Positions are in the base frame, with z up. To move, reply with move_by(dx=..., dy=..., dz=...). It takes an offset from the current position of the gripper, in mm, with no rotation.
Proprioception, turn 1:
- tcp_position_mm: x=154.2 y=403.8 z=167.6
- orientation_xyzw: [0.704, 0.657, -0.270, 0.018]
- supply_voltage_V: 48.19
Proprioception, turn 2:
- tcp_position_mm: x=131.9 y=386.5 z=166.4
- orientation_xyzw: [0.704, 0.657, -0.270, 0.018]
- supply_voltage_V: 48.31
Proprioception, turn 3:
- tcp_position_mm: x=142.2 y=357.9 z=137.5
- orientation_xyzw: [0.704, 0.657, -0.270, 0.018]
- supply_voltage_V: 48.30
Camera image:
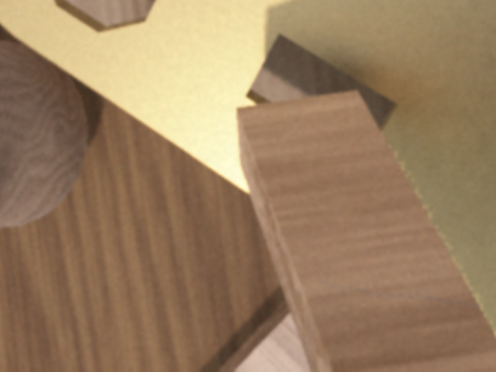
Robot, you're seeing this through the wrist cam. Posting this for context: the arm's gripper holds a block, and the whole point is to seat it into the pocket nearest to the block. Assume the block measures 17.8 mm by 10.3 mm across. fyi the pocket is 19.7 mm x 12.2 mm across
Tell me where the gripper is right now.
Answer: x=142.2 y=357.9 z=137.5

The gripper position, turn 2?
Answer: x=131.9 y=386.5 z=166.4

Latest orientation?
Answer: [0.704, 0.657, -0.270, 0.018]
